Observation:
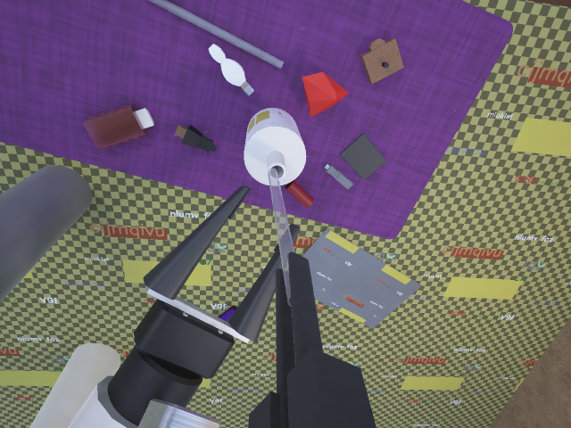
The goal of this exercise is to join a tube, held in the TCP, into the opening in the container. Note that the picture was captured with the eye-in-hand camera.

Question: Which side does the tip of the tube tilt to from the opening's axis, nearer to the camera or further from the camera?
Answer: Nearer
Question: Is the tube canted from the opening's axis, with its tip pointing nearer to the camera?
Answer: Yes
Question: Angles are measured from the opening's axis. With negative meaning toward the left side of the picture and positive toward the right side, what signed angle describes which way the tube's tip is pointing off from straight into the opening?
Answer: -2.4°
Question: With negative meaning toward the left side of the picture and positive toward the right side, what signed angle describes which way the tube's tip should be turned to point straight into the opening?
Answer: +2.4°
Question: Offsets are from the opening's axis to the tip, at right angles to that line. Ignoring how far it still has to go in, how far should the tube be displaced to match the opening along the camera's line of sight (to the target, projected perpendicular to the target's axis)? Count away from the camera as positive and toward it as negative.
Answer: +3.0 mm
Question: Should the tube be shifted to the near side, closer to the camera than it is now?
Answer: No
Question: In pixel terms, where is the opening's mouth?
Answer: [276, 172]
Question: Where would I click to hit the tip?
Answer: [272, 172]
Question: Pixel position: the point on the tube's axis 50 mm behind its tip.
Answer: [277, 201]
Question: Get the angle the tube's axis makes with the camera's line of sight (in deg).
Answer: 23.9°
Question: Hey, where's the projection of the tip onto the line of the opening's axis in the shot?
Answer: [277, 175]
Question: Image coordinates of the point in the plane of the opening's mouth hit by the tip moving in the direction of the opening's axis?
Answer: [272, 169]
